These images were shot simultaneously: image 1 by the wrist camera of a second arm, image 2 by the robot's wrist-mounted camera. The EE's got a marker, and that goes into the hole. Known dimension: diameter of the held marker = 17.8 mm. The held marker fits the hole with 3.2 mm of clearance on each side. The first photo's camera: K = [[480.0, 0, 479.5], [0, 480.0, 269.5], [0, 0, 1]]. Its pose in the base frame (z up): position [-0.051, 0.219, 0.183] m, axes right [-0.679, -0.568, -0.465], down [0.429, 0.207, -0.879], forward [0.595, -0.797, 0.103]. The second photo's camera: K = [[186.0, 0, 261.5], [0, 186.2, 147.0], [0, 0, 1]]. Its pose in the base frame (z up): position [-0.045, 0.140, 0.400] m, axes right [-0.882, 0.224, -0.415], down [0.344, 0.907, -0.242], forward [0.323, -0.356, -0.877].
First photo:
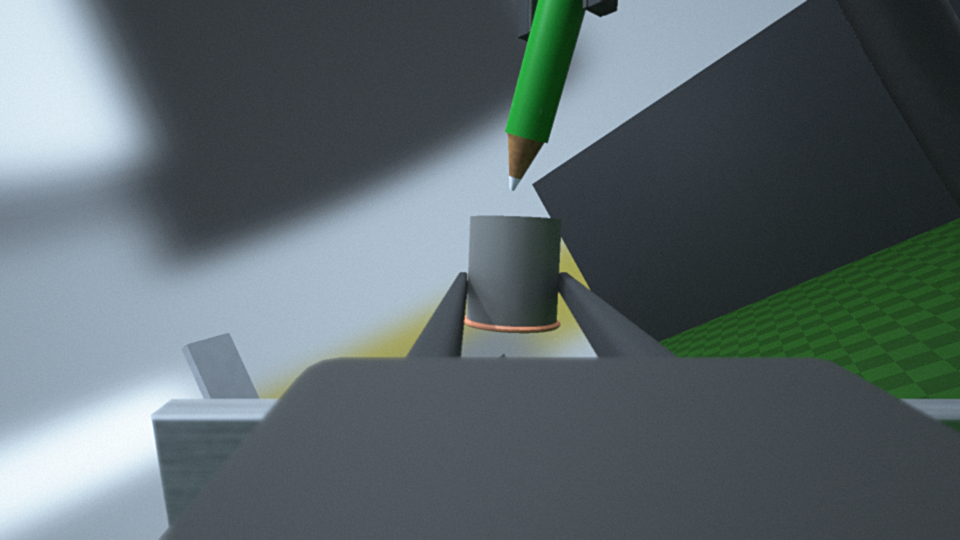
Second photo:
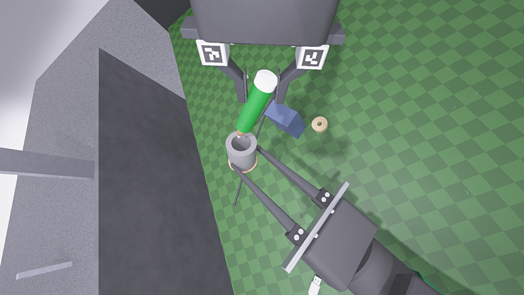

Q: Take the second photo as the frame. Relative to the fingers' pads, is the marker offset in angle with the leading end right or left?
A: left
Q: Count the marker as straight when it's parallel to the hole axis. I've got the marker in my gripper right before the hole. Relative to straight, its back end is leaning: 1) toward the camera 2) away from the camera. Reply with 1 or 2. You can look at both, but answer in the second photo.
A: 1
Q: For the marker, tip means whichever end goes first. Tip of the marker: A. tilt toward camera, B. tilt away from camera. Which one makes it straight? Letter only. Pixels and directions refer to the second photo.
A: A
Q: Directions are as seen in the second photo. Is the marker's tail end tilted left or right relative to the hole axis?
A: right
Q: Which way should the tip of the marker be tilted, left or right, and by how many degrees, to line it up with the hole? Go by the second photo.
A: Right, 19 degrees
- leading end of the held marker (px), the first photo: (511, 190)
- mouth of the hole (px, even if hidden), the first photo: (515, 218)
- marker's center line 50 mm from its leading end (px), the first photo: (546, 62)
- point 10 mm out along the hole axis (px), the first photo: (516, 193)
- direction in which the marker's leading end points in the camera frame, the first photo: [-0.24, 0.92, 0.31]
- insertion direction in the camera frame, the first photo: [-0.04, 1.00, 0.06]
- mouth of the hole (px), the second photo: (241, 142)
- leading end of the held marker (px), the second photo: (238, 137)
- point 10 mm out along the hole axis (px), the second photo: (240, 137)
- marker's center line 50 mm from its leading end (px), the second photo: (252, 108)
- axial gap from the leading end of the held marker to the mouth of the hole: 11.5 mm
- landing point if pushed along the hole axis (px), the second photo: (239, 142)
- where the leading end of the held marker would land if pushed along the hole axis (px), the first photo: (510, 218)
